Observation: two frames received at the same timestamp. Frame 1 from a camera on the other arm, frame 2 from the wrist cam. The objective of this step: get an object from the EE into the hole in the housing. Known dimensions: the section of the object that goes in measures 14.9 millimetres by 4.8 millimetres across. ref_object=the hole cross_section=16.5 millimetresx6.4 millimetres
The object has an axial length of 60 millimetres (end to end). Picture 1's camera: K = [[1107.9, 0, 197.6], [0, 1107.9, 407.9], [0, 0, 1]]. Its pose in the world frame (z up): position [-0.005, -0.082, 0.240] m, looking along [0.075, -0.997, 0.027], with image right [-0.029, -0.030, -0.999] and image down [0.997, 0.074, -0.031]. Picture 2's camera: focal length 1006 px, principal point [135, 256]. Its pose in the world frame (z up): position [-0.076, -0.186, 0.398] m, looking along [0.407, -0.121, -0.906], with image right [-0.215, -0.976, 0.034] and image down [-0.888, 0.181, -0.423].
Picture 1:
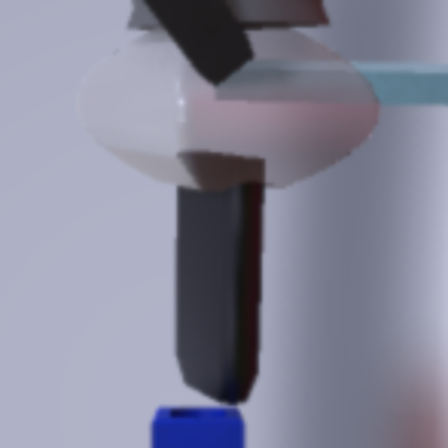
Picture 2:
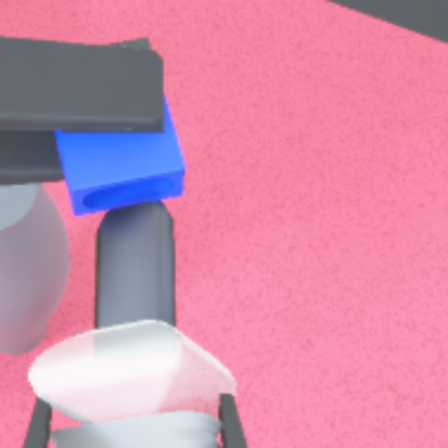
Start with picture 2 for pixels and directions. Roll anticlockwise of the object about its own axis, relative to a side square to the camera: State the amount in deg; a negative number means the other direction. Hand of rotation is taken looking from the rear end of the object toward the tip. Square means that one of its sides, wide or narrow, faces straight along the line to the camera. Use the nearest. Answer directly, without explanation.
+27.5
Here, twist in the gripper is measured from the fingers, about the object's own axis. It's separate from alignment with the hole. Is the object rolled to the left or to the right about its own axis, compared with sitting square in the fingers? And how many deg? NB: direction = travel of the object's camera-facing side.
27.4 deg left
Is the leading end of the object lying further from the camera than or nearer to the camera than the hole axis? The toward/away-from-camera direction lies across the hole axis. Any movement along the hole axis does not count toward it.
further
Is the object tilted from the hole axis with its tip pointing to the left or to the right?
right
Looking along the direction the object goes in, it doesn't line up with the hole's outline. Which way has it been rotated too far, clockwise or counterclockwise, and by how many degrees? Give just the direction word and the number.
counterclockwise 27.4
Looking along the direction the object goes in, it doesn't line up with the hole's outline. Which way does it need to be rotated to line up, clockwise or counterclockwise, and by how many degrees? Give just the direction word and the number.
clockwise 27.4
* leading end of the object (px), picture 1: [215, 391]
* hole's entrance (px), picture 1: [198, 412]
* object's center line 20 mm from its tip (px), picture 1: [218, 216]
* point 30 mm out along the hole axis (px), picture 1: [198, 146]
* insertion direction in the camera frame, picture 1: [0.00, 1.00, 0.07]
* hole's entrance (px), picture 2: [128, 193]
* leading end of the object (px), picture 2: [134, 209]
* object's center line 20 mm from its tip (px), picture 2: [134, 315]
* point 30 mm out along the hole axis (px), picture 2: [168, 350]
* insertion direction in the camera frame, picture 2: [-0.22, -0.88, 0.43]
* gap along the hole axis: 2.3 mm
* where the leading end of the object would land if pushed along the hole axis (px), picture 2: [131, 198]
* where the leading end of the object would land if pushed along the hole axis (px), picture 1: [214, 411]
